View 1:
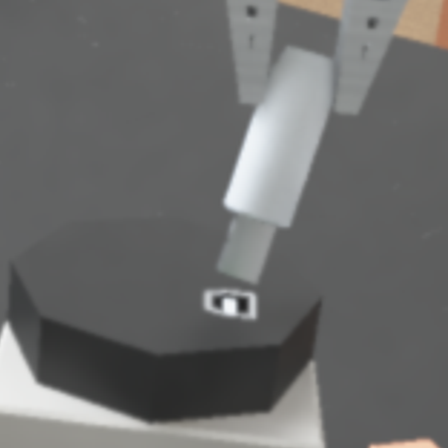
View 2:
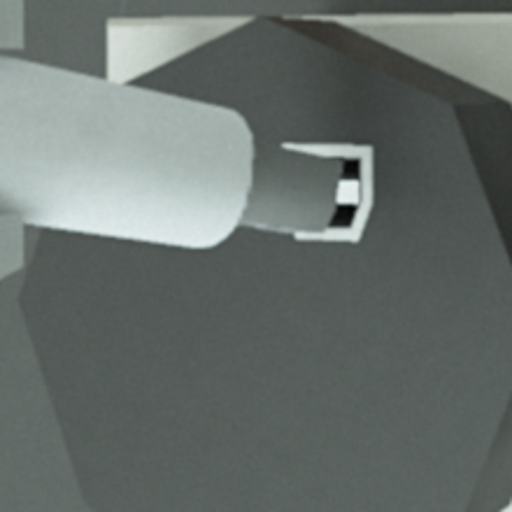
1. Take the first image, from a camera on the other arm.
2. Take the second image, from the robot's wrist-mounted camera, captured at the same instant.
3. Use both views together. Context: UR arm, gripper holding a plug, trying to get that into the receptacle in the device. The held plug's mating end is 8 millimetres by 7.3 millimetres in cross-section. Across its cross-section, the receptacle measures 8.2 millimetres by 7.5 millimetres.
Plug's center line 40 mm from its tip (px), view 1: (304, 75)
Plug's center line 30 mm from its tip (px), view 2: (35, 144)

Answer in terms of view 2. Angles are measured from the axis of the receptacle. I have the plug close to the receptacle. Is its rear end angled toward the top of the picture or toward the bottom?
Top

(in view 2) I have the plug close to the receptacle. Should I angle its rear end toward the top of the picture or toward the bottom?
Bottom
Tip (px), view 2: (311, 196)
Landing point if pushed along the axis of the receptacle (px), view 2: (348, 190)
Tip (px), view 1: (235, 276)

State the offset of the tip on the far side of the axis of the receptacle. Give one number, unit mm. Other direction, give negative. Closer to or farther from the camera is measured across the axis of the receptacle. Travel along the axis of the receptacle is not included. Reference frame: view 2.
-2.5

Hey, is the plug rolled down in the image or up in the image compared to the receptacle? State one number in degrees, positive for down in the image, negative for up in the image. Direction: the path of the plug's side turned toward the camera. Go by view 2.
0
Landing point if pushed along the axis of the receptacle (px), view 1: (231, 309)
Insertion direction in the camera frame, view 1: [-0.06, 0.92, 0.39]
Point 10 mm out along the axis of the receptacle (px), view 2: (273, 200)

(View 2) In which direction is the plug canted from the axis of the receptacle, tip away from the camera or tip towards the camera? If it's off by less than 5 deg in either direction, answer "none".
Towards

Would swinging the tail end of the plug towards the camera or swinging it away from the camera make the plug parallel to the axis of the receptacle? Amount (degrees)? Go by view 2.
Towards, 16 deg
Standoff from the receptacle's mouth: 7.1 mm
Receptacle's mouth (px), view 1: (230, 303)
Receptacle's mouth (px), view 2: (327, 192)
